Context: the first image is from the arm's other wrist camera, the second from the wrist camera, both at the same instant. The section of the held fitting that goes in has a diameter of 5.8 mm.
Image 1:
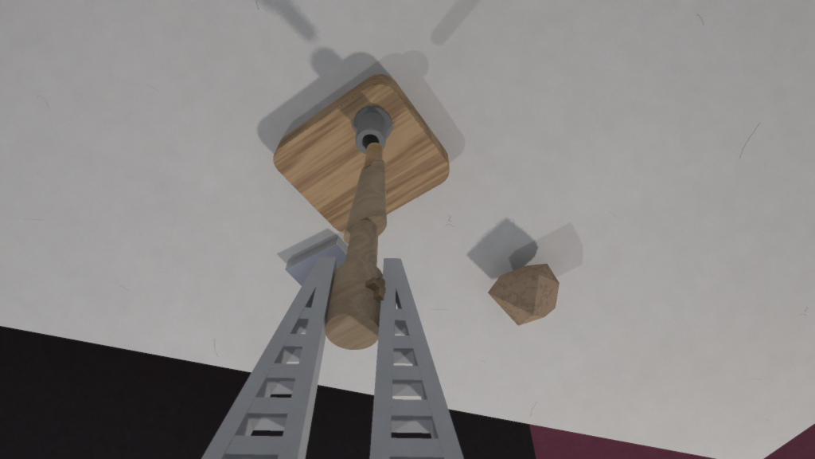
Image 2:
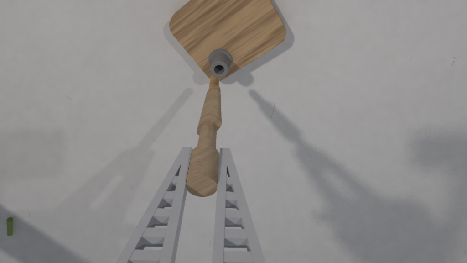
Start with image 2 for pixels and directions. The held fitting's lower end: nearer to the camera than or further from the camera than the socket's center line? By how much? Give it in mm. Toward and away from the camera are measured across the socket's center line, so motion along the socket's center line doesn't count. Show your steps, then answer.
Image 2: tip at [214, 80], socket at [219, 69]
Image 1: tip at [375, 149], socket at [370, 142]
Let g be the gap along the axis, d the offset away from image 2's camera, and s the offset to the right in image 2
s ≈ -2.0 mm
In image 2 it looks 6.6 mm out along the axis: 0.45 g + 0.89 d + 0.01 s = 6.6
In image 1 it looks 2.2 mm out along the axis: 0.47 g - 0.88 d + 0.03 s = 2.2
Solving: g = 9.6 mm, d = 2.6 mm
Answer: Further, 2.6 mm

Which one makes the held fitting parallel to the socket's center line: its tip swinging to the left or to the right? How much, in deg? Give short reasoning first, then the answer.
Tip at [214, 80]
50 mm back along its center line: [208, 132]
If it were straight, that would be at [208, 132]
The difference has a component of 0.0 px to the right
At about 2.14 px/mm, that's 0.0 / 2.14 = 0.0 mm
Its back end leans asin(0.0 / 50) = 0° that way
Answer: 0°
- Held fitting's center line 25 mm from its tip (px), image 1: [370, 188]
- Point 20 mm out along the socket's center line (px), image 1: [366, 170]
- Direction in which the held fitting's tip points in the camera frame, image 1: [0.01, -0.61, 0.79]
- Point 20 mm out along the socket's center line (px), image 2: [217, 85]
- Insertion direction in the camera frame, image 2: [0.01, -0.62, 0.78]
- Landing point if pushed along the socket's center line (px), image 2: [215, 73]
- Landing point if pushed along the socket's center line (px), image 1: [376, 136]

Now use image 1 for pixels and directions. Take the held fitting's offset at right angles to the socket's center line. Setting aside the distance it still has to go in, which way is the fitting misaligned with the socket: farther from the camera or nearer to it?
Nearer
